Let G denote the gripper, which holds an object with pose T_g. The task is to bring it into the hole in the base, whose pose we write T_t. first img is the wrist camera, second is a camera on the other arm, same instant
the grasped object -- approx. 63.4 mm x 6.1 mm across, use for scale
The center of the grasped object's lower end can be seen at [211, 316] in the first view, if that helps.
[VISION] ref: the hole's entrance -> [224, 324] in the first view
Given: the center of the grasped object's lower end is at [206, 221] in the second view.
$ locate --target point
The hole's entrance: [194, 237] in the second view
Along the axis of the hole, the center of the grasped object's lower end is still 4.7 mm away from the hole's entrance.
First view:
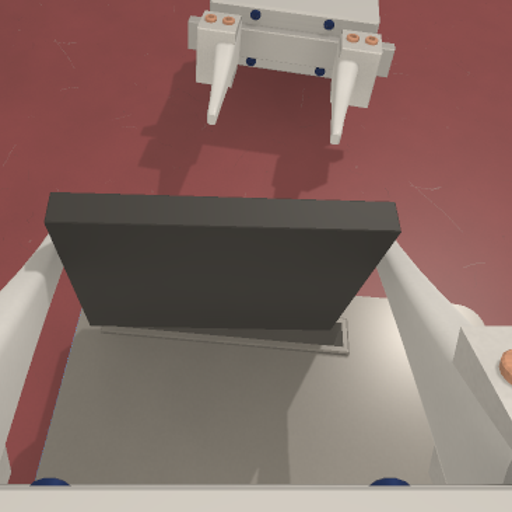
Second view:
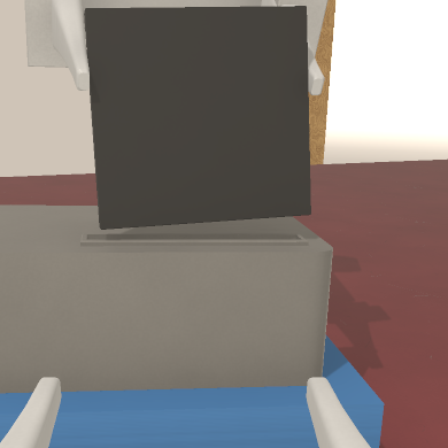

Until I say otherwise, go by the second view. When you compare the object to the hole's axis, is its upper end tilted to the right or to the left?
Left

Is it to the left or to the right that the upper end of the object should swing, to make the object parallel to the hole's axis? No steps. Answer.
Right

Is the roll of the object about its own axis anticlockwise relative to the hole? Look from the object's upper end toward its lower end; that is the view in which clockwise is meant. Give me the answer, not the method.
Yes

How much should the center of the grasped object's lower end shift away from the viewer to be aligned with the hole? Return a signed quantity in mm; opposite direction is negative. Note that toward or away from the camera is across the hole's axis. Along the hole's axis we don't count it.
-0.8

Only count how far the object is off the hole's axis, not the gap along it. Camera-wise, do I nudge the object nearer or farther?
nearer

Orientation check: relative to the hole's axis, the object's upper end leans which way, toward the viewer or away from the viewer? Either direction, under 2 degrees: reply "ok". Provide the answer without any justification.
Away

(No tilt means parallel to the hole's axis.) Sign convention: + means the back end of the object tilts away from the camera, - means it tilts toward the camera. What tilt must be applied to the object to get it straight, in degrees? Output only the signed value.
-6
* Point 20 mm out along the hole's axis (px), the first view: [225, 289]
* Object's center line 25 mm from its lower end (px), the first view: [215, 282]
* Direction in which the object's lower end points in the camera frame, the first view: [-0.05, 0.59, 0.81]
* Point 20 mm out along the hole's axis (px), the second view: [196, 170]
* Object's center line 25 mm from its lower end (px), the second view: [202, 136]
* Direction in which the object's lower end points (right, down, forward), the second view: [0.05, 0.99, 0.16]
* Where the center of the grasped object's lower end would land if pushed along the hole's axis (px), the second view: [206, 236]
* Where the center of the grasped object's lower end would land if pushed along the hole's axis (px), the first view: [211, 324]
